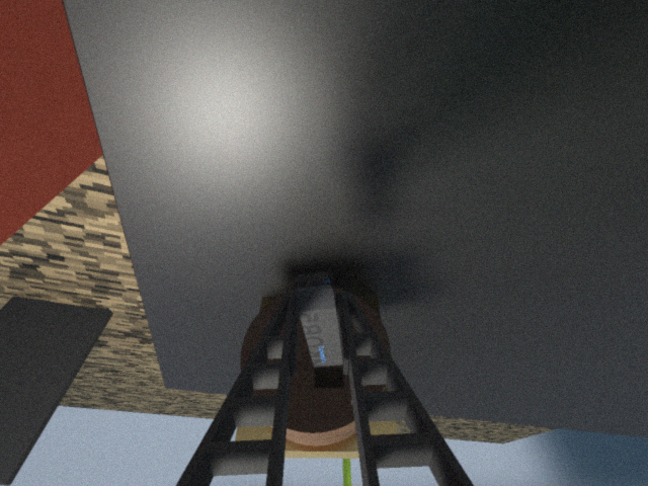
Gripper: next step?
Tilt the grasped piece's tail end 5.0° right and 7.0° toward the camera, pivoting on its leading end. Twist it 2.8° clockwise, as seen from its tail end. Move the grasped piece 0.8 mm away from the camera. Then push it straight in.

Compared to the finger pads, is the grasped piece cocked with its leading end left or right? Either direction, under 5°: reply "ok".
Right

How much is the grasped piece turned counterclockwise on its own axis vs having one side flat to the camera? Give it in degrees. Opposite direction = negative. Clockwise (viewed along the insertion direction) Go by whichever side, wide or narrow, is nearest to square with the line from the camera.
-8.5
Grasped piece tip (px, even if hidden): [328, 358]
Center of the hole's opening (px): [329, 376]
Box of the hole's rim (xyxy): [313, 366, 344, 386]
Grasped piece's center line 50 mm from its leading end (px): [316, 296]
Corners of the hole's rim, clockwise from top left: [314, 366], [343, 366], [344, 386], [313, 386]
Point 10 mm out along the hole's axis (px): [328, 370]
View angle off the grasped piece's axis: 30.3°
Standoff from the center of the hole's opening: 28.4 mm
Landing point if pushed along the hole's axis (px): [329, 377]
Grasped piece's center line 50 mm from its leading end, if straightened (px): [326, 307]
